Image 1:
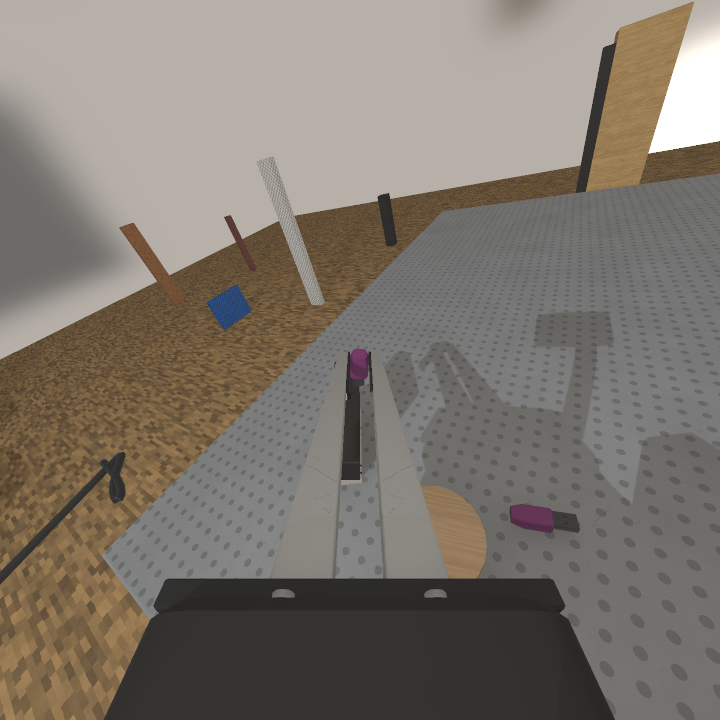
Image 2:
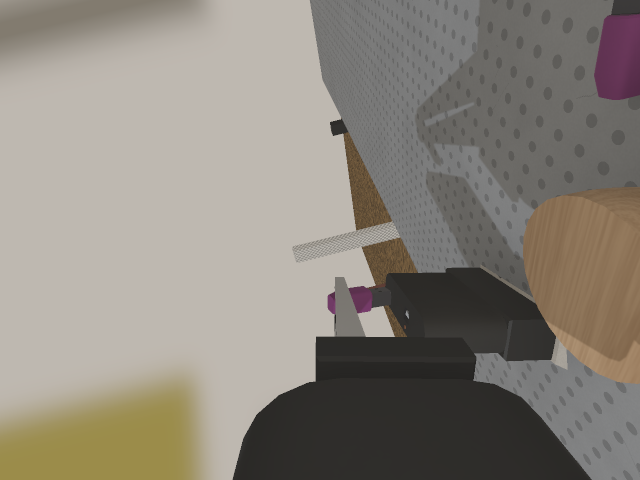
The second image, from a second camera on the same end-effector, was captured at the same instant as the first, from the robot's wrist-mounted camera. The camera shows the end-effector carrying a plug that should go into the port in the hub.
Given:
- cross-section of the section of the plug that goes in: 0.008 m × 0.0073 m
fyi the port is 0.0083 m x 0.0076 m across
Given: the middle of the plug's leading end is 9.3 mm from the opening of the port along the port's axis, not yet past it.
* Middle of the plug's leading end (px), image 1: (359, 381)
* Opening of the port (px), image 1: (345, 396)
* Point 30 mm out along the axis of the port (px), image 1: (344, 361)
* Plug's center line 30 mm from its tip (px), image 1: (359, 356)
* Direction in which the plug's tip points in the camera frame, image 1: [-0.01, 0.56, 0.83]
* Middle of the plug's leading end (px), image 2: (387, 295)
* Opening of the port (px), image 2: (406, 315)
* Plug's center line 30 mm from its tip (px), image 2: (334, 303)
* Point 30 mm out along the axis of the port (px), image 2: (348, 316)
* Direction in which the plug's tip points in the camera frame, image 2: [0.93, -0.08, 0.37]
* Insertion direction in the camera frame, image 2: [1.00, -0.01, 0.07]
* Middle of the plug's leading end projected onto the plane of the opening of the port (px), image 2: (404, 294)
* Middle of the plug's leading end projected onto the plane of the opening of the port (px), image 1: (359, 391)
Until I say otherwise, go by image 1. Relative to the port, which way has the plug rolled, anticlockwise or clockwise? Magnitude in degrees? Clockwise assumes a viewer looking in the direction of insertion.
Unclear from this view: probably between 21° clockwise and 8° anticlockwise. I'd look again from closer, or from another side.
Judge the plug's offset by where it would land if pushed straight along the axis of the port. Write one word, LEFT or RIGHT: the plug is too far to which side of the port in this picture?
RIGHT
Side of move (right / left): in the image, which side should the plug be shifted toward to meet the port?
Left
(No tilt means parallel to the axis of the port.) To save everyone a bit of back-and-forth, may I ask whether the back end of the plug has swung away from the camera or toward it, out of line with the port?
Toward
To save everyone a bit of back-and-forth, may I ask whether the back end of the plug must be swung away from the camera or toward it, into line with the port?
Away
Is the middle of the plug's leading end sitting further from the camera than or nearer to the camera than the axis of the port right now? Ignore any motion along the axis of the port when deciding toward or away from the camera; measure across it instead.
Further
